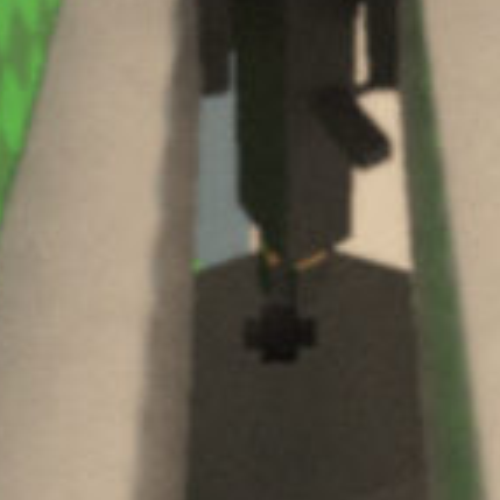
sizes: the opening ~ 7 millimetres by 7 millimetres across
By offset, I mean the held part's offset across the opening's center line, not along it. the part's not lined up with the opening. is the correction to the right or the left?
to the left
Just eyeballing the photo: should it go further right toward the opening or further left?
It should go further left.
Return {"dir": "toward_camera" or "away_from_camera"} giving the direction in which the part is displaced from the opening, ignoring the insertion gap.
{"dir": "toward_camera"}
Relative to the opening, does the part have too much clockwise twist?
No.
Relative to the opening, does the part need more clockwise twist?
Yes.
